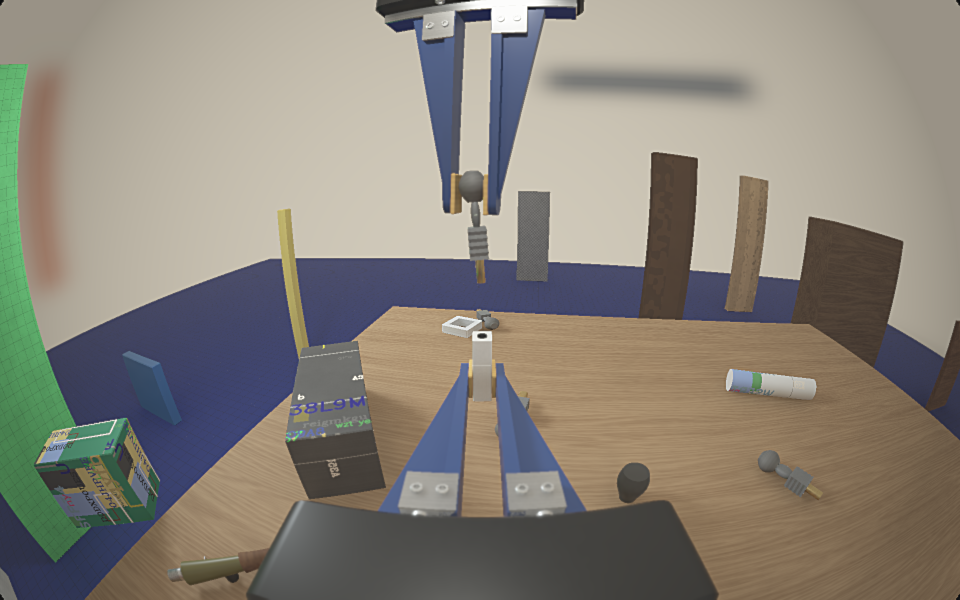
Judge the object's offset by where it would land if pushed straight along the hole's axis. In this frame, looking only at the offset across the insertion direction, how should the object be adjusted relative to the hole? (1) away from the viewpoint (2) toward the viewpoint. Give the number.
2
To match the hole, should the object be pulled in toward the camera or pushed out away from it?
Pulled in
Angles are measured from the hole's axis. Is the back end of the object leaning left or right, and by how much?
Left, 4.5°
